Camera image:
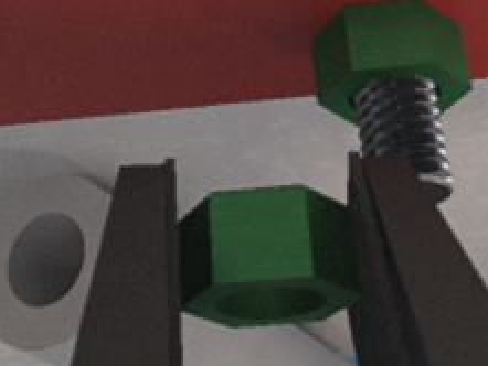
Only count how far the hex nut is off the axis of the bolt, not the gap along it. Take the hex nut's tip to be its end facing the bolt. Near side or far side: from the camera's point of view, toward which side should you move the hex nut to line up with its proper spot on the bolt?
Far side
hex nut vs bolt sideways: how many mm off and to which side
12.7 mm, left
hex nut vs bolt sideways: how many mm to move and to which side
12.7 mm, right
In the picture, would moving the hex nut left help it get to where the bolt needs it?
No
